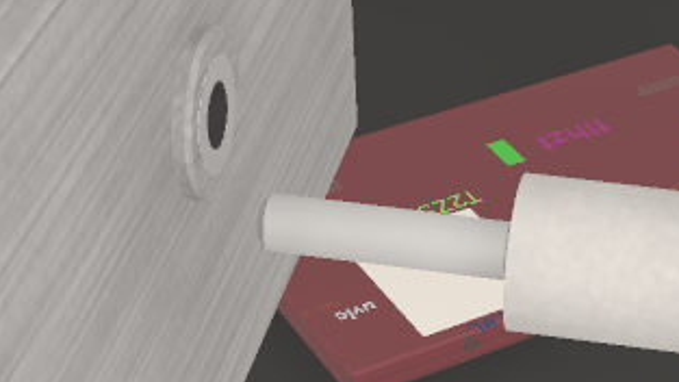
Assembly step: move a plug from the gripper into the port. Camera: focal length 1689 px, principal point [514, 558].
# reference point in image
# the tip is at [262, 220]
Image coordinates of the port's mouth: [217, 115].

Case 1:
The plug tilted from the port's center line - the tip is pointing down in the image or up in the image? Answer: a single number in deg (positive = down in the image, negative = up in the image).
0

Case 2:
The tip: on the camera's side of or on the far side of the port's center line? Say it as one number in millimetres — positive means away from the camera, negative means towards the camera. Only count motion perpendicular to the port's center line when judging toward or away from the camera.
-2.2

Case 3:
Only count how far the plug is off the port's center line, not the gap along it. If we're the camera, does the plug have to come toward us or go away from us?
away from us

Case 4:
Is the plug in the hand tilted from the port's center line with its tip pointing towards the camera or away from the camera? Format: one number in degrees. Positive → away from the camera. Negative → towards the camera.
0

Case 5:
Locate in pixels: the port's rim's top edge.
[219, 80]

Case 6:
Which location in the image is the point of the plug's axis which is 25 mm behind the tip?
[617, 264]

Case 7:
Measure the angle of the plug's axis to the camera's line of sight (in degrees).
75°

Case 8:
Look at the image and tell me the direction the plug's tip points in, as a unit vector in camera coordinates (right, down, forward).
[-0.99, -0.14, 0.10]

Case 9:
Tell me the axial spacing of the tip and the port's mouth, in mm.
4.5 mm

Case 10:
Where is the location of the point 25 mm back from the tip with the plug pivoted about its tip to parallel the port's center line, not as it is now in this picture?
[617, 264]

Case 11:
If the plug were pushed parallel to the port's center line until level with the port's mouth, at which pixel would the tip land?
[200, 213]
